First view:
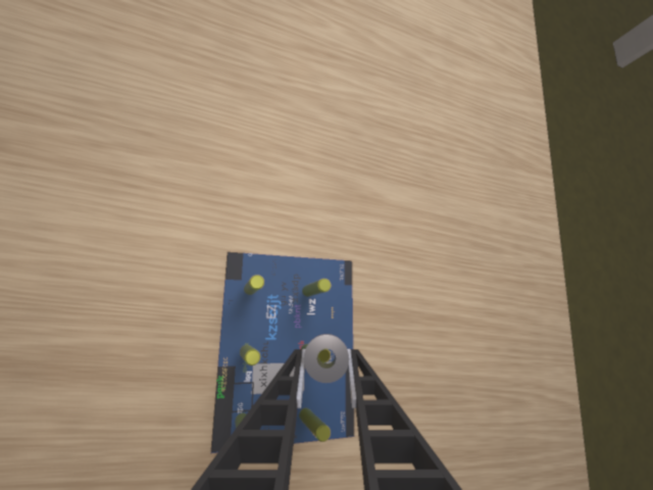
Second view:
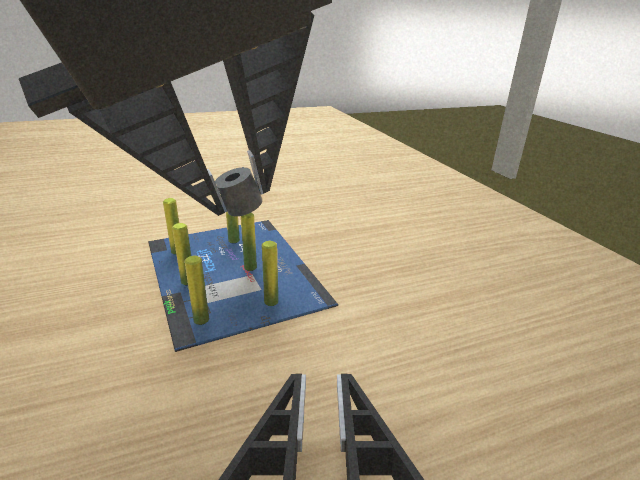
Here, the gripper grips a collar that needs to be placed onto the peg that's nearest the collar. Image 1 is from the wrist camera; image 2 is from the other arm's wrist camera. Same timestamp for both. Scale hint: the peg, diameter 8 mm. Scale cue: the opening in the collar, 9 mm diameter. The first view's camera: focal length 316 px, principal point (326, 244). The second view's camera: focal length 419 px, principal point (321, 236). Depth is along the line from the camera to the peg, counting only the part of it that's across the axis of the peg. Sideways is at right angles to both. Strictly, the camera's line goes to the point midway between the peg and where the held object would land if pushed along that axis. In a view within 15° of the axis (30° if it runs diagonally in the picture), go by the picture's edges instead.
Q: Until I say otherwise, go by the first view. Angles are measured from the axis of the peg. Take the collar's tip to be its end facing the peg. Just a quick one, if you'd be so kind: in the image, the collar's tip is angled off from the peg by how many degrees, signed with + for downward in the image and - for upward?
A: -5°
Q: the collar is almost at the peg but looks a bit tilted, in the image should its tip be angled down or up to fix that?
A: its tip should be angled down.
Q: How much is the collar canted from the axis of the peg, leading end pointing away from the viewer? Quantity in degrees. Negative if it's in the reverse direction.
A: 18
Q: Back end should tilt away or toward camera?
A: away
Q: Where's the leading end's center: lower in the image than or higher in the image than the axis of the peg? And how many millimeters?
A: 0.8 mm higher
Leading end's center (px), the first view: (326, 354)
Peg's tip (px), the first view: (324, 355)
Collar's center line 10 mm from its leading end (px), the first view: (326, 356)
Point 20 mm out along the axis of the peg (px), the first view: (337, 359)
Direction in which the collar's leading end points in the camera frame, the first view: [0.00, 0.24, 0.97]
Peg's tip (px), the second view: (247, 214)
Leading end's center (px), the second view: (245, 205)
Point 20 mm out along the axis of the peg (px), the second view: (245, 182)
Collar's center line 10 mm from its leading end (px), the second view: (238, 191)
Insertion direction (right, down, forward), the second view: [-0.03, 0.88, 0.47]
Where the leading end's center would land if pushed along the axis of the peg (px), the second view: (245, 213)
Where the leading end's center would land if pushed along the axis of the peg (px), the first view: (323, 353)
